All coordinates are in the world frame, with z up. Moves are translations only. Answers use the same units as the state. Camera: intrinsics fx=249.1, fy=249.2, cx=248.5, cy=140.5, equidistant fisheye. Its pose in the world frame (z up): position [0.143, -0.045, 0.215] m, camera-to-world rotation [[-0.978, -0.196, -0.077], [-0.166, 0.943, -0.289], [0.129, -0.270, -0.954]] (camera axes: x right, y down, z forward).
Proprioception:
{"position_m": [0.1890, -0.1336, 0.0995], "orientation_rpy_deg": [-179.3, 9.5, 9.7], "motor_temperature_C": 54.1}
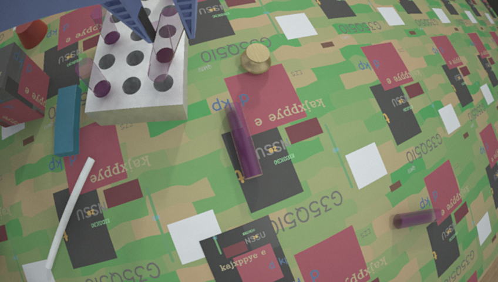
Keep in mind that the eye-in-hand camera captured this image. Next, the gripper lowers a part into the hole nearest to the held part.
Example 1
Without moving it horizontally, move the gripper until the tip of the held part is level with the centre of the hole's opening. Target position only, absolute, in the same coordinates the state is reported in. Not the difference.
[0.1890, -0.1336, 0.0848]
